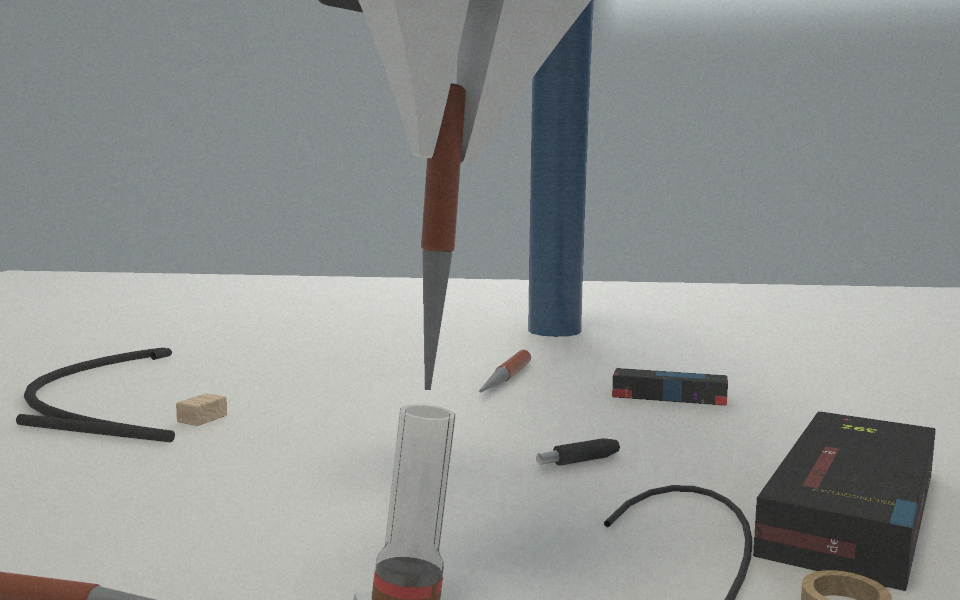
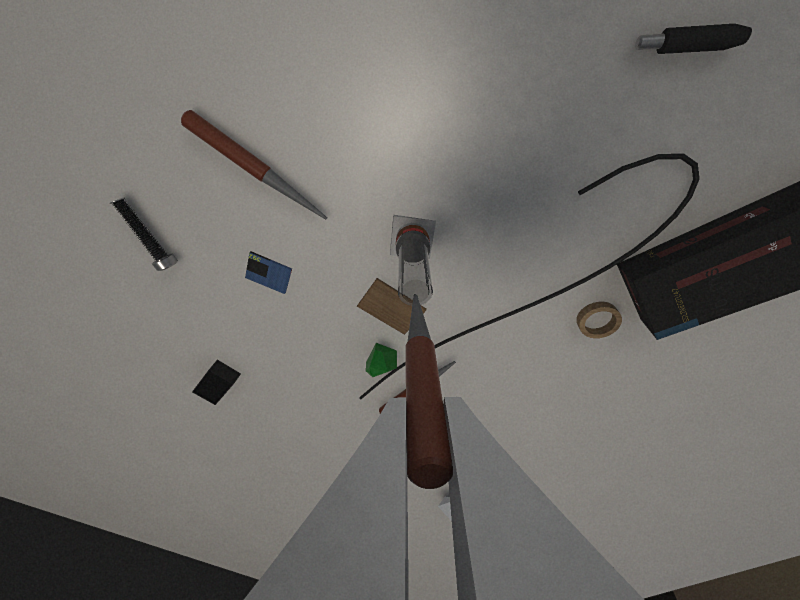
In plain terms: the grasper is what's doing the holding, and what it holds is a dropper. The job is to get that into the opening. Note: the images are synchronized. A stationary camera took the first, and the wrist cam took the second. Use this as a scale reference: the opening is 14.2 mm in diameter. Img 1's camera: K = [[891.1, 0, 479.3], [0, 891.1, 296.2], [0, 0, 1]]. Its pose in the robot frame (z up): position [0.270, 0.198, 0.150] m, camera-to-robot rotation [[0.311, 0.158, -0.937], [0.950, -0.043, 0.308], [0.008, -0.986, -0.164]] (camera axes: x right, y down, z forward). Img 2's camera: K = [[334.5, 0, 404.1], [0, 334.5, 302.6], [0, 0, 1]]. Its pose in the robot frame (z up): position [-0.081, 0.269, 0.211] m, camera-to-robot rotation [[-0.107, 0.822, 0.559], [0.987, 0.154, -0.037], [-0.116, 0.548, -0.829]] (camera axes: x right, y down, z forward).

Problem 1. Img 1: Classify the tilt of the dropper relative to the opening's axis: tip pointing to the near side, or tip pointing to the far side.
Near side

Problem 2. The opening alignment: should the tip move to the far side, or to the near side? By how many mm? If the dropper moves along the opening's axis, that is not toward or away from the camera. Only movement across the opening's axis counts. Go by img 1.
Near side, 1.8 mm

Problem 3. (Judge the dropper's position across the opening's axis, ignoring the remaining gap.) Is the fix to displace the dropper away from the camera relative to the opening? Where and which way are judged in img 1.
No

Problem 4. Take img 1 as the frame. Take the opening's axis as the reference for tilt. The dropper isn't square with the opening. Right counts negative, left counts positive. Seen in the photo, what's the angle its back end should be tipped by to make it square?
-3°

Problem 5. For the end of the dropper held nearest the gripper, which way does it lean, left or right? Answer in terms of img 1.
left
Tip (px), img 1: (427, 389)
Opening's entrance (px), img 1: (427, 412)
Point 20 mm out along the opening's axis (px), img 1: (435, 349)
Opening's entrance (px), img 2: (415, 291)
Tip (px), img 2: (415, 295)
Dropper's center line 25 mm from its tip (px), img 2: (417, 321)
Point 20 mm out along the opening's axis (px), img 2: (416, 315)
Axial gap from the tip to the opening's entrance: 6.7 mm
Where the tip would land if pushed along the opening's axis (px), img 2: (415, 288)
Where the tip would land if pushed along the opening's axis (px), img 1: (425, 410)
